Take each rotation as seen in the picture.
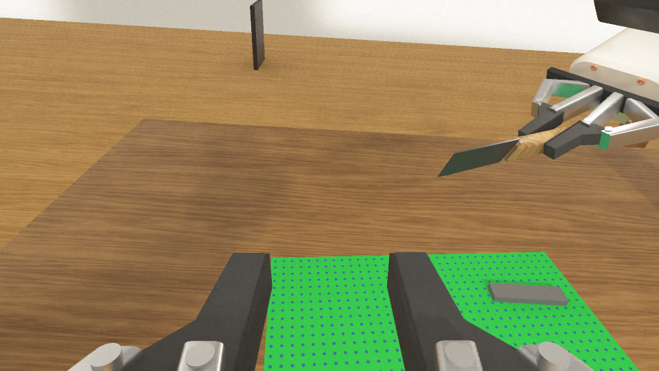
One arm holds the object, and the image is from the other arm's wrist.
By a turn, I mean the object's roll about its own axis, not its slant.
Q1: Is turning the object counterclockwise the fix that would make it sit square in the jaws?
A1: yes
